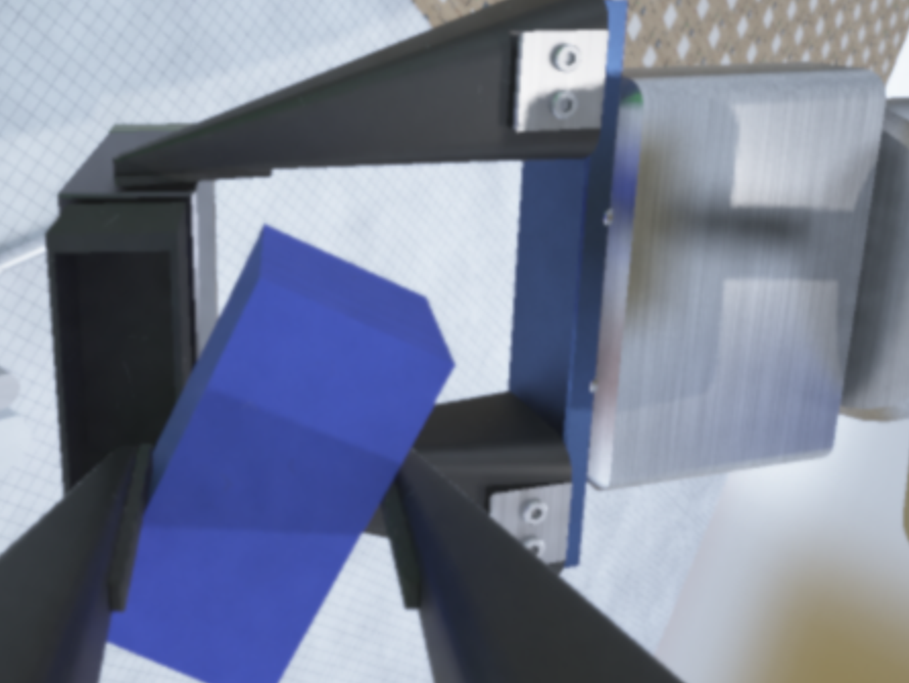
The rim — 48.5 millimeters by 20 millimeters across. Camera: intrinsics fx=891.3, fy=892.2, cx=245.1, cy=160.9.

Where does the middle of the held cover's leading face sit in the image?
(265, 415)
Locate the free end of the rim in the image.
(118, 382)
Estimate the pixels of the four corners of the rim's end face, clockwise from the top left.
(44, 234), (177, 232), (187, 519), (64, 520)
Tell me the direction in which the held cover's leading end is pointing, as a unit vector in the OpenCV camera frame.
[0.04, -0.22, 0.98]
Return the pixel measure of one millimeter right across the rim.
6.4
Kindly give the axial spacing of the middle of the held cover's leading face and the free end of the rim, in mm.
6.7 mm
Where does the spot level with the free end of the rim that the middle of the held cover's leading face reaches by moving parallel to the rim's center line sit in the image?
(265, 394)
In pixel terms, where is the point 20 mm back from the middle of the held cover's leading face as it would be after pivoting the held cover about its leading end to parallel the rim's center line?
(268, 493)
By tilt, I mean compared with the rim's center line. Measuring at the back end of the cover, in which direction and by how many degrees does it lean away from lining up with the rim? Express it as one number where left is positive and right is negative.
+2°
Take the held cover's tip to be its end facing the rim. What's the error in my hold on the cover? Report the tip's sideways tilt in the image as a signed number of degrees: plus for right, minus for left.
2°
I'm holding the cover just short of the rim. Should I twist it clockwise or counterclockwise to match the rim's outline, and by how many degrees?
Counterclockwise, 26 degrees.
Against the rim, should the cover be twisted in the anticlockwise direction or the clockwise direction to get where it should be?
anticlockwise
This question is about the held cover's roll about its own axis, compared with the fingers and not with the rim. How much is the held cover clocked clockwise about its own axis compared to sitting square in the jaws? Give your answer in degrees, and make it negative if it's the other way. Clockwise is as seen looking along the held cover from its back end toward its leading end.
26
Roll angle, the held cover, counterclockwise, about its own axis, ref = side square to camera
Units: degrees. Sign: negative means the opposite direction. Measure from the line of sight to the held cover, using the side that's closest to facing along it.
-23
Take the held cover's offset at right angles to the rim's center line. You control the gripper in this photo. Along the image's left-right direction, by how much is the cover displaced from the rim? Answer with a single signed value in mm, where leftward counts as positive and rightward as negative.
-23.0 mm
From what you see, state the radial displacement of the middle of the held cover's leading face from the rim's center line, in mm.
23.0 mm
